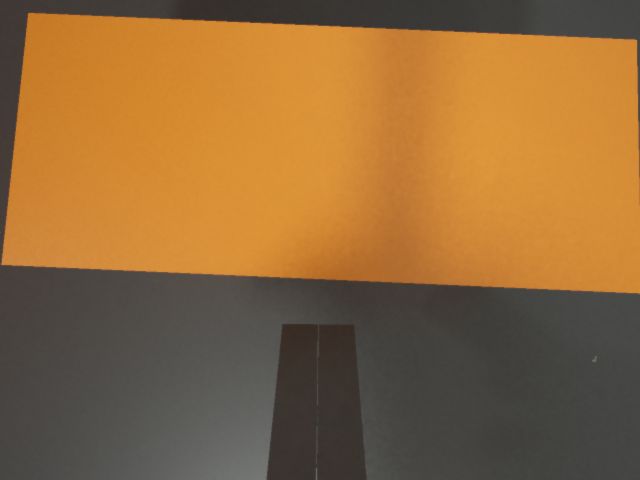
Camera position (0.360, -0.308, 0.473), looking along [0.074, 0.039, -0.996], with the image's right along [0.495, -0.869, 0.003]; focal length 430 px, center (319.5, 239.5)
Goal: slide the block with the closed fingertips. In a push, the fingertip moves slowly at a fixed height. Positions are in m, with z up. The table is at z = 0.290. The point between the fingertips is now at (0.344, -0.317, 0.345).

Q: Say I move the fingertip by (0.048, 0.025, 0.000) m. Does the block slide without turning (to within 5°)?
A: Yes.

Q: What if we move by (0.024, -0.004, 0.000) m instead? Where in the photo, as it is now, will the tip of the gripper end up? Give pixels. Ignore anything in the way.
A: (368, 272)

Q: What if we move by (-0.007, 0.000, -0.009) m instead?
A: (306, 352)

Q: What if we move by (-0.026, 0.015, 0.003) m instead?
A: (227, 391)

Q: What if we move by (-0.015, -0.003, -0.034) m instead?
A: (305, 363)

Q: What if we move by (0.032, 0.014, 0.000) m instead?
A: (330, 218)

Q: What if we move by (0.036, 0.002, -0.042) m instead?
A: (358, 239)

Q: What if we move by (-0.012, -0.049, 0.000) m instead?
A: (447, 459)
